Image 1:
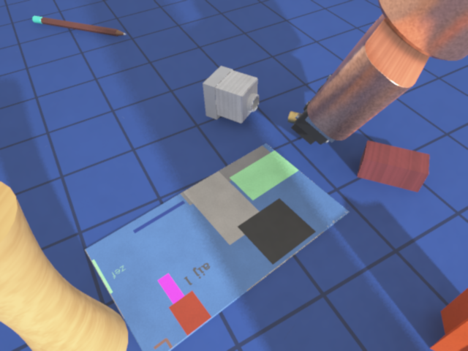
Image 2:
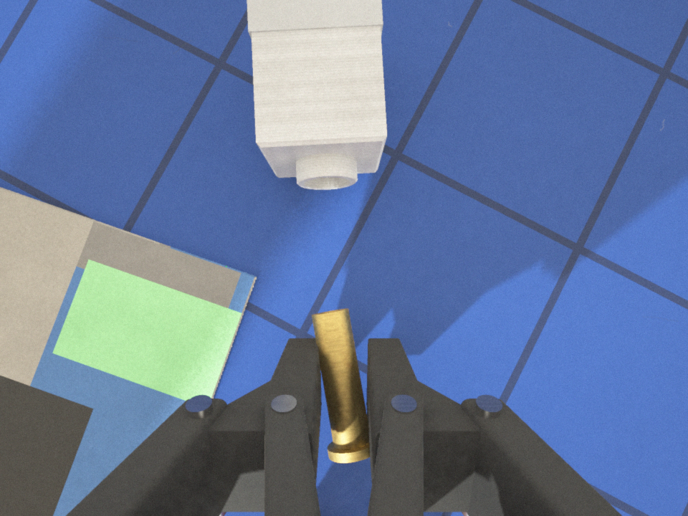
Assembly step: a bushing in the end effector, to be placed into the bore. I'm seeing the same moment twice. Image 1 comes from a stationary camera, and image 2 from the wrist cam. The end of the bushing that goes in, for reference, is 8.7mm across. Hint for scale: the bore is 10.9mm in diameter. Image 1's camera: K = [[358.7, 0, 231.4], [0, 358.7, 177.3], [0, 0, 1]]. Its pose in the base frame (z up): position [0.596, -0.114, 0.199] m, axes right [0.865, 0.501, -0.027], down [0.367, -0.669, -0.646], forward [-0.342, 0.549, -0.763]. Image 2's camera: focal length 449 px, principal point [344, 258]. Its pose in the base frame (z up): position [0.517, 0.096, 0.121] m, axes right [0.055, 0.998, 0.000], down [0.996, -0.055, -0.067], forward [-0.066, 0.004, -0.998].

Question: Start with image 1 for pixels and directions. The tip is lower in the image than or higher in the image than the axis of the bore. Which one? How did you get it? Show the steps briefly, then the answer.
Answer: Tip at [289, 116], bore at [255, 103]
Gap along the axis ≈ 29.9 mm
Pushed straight in, it lands at [255, 105]
Its miss has a component of 1.7 px toward the bottom of the picture
Scale that way ≈ 1.28 px/mm
Offset = 1.7 / 1.28 = 1.3 mm
Answer: lower
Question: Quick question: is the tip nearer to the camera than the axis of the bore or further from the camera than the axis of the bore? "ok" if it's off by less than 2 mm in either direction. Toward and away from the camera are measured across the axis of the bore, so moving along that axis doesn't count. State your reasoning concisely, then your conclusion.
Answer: Image 1: tip at [289, 116], bore at [255, 103]
Image 2: tip at [329, 311], bore at [327, 183]
Let g be the gap along the axis, d the offset away from image 1's camera, and s the offset downward in image 1
s ≈ 1.3 mm
In image 1 it looks 27.9 mm out along the axis: 0.94 g + 0.35 d = 27.9
In image 2 it looks -1.0 mm across the axis (right is positive): 0.77 d - 0.64 s = -1.0
Solving: g = 29.8 mm, d = -0.2 mm
Answer: ok
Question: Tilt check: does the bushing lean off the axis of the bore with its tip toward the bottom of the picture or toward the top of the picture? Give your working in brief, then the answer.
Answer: Tip at [289, 116]
10 mm back along its center line: [302, 119]
If it were straight, that would be at [301, 120]
The difference has a component of 1.0 px toward the top of the picture
At about 1.34 px/mm, that's 1.0 / 1.34 = 0.7 mm
Its tail end leans asin(0.7 / 10) = 4° that way, so its tip points toward the bottom of the picture
Answer: down
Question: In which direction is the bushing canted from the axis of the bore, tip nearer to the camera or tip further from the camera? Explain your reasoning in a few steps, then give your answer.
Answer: If it were straight, the bushing would be seen about 75° from end-on
It's seen about 80° from end-on
Its tail end leans 80 - 75 = 5° further from the camera, so its tip points nearer to the camera
Answer: nearer
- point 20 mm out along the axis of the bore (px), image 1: [278, 111]
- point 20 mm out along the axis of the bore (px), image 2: [331, 268]
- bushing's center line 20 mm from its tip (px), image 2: [344, 398]
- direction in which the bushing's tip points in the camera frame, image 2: [-0.17, -0.98, 0.06]
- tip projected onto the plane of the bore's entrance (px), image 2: [323, 184]
